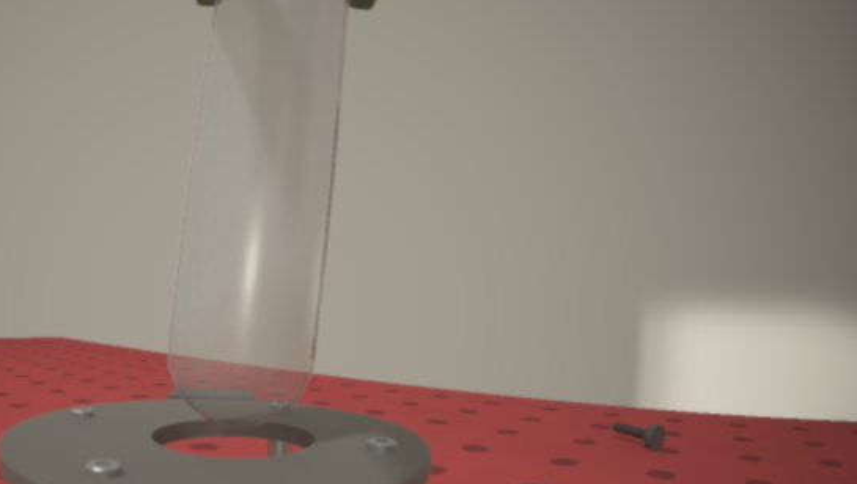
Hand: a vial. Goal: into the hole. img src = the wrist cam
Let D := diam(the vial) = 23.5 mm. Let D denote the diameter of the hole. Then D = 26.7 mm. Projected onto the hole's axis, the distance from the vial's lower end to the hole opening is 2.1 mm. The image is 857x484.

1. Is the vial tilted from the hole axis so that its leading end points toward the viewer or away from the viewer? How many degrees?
1.3° away
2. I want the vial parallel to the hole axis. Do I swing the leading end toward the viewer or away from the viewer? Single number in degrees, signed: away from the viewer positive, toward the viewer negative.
-1.3
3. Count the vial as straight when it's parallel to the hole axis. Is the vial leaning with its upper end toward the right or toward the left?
Its upper end is leaning toward the right.
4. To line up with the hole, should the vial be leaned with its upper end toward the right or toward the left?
Its upper end should be leaned toward the left.
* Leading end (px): [233, 423]
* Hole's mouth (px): [233, 435]
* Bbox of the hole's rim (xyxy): [151, 419, 314, 457]
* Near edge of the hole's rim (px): [232, 458]
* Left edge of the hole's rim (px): [152, 433]
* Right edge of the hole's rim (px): [314, 436]
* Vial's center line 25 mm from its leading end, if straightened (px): [236, 269]
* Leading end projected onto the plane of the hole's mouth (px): [233, 436]
